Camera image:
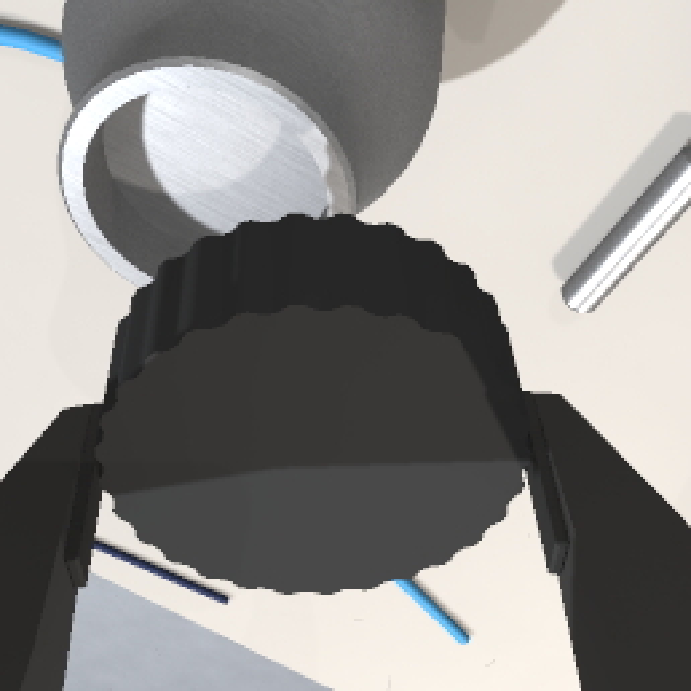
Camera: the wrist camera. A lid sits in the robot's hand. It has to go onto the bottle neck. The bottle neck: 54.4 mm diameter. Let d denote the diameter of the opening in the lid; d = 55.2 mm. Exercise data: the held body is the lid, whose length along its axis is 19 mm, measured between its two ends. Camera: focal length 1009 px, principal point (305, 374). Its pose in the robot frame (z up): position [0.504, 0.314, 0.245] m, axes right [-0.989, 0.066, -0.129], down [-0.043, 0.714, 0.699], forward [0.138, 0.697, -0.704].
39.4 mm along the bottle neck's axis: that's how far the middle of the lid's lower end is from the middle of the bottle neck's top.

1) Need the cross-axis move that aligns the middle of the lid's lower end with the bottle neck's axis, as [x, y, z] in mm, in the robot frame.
[23.9, -3.9, 0.0]
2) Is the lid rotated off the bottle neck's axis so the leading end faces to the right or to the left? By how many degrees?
left, 8 deg
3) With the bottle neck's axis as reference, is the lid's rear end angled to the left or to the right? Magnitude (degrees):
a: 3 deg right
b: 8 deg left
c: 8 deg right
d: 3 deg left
c
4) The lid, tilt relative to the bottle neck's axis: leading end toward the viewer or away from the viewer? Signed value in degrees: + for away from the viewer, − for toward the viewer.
3
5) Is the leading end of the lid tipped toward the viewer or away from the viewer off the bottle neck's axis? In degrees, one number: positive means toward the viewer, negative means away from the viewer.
-3
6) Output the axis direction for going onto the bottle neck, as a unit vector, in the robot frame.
[0.00, 0.00, -1.00]
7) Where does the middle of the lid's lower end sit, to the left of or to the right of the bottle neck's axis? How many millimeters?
right, 24.0 mm
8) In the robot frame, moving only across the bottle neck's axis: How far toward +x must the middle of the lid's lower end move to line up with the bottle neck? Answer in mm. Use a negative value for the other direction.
23.9
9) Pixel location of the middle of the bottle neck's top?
(204, 201)
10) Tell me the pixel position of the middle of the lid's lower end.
(311, 376)
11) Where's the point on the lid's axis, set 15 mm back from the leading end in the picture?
(313, 450)
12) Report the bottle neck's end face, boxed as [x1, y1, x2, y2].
[62, 66, 348, 311]
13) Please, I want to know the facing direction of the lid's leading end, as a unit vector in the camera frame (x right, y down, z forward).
[-0.02, -0.69, 0.72]
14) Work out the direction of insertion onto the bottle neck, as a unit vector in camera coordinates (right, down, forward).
[0.13, -0.70, 0.70]
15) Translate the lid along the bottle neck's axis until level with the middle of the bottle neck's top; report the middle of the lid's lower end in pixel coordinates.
(338, 222)
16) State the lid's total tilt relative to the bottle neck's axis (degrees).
8 deg
